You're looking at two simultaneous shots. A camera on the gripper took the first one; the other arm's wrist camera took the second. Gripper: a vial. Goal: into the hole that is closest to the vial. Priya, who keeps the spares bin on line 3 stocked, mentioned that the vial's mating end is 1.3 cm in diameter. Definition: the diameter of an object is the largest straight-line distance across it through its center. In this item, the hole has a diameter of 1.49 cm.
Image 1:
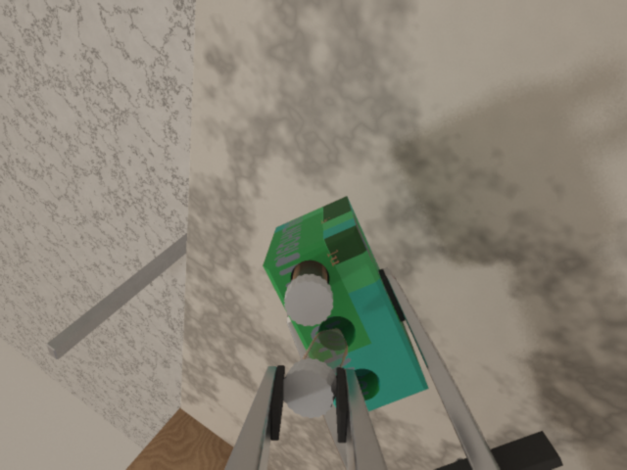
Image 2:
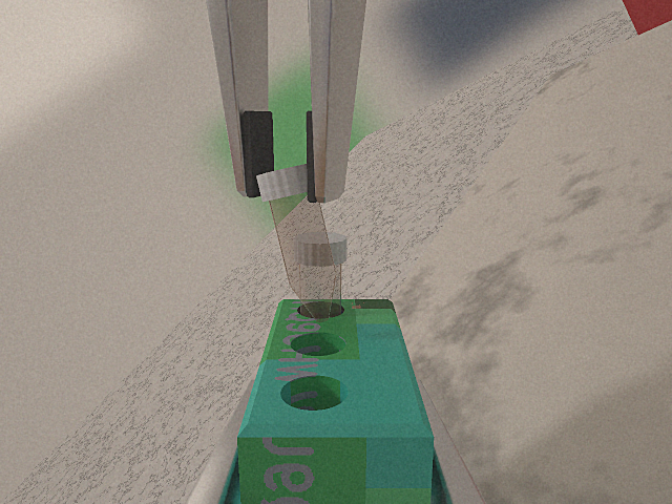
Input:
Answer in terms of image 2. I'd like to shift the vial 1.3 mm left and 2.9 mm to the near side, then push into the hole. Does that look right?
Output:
No. Tilt the vial's tail end 13 degrees right and 7 degrees to the near side, pivoting on its tip. Then make that move, and push it straight in.
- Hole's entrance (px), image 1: (336, 333)
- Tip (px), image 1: (337, 332)
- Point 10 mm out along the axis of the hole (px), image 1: (337, 346)
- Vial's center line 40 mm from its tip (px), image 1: (308, 391)
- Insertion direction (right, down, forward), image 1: [0.01, -0.27, 0.96]
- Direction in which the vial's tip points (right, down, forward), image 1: [0.26, -0.25, 0.93]
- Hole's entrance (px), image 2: (318, 343)
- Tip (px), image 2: (322, 320)
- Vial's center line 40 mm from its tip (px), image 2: (288, 174)
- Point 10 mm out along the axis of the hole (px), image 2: (317, 308)
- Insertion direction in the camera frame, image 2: [0.00, 0.97, 0.25]
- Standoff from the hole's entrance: 5.3 mm
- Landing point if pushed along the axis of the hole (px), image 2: (322, 338)
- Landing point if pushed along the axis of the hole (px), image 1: (336, 326)
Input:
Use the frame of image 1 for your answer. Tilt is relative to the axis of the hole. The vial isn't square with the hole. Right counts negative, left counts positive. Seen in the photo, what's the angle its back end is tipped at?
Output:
14°
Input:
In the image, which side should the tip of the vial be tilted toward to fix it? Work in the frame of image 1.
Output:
Left
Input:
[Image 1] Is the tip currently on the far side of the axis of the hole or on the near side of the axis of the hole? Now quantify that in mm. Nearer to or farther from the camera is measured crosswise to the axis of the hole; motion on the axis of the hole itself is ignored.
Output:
Near side, 3.2 mm
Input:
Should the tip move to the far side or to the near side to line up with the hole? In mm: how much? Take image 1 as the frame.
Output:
Far side, 3.2 mm
